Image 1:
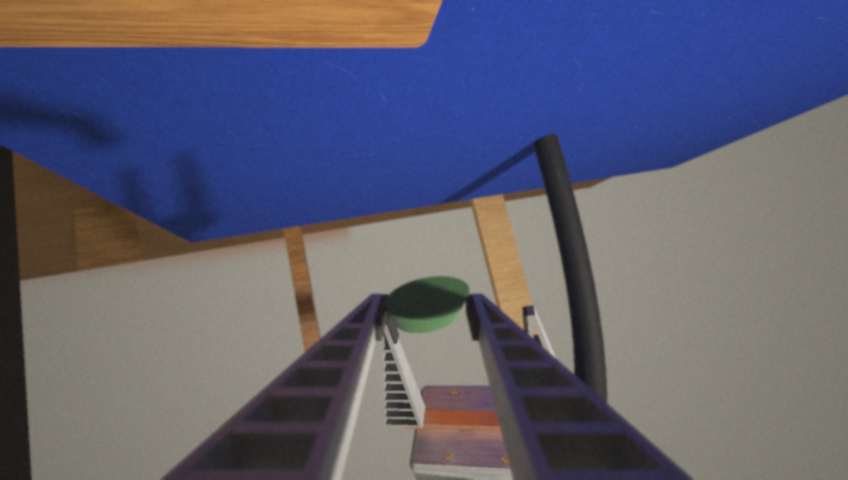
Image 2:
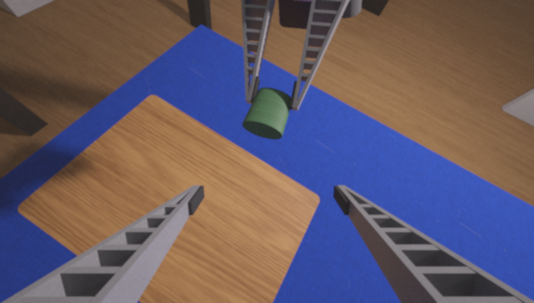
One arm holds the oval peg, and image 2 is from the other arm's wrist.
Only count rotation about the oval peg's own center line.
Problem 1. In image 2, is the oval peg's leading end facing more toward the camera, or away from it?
toward
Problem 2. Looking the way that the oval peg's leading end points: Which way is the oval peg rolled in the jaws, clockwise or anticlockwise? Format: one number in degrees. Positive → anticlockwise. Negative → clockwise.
+12
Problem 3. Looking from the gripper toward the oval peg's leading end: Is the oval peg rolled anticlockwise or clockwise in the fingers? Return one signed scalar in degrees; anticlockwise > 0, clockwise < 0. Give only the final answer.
+12
